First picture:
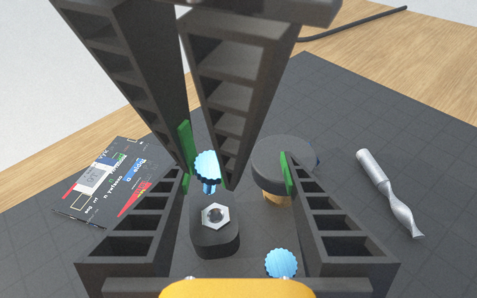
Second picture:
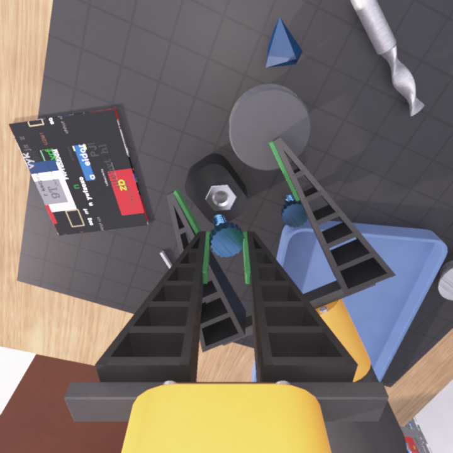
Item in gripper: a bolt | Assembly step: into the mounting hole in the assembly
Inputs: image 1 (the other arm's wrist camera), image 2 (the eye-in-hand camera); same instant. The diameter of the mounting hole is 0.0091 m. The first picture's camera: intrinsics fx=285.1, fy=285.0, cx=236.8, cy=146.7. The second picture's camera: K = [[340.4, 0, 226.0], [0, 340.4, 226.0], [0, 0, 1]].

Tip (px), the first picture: (209,189)
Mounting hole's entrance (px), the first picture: (215,215)
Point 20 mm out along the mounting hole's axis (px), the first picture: (212,199)
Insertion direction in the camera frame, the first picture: [0.05, 0.69, 0.73]
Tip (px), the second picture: (218,219)
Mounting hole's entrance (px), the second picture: (220,198)
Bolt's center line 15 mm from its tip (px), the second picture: (223,231)
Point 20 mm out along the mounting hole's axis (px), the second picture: (220,212)
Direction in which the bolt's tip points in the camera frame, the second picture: [-0.21, -0.48, 0.85]
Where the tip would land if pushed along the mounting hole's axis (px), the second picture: (219,198)
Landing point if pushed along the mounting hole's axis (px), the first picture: (214,215)
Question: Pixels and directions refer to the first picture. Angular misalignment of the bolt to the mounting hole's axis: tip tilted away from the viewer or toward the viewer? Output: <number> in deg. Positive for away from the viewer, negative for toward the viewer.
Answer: 7
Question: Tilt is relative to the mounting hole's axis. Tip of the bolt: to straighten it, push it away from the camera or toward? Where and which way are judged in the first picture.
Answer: Toward
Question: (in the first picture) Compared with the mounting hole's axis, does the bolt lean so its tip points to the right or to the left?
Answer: Left
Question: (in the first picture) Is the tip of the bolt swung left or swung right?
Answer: It's swung left.
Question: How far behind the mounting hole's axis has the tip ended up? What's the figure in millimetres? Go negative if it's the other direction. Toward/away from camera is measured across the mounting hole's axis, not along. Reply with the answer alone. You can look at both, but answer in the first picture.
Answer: 0.6
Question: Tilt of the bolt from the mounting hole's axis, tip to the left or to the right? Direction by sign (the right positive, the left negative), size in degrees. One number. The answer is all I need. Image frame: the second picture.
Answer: -12
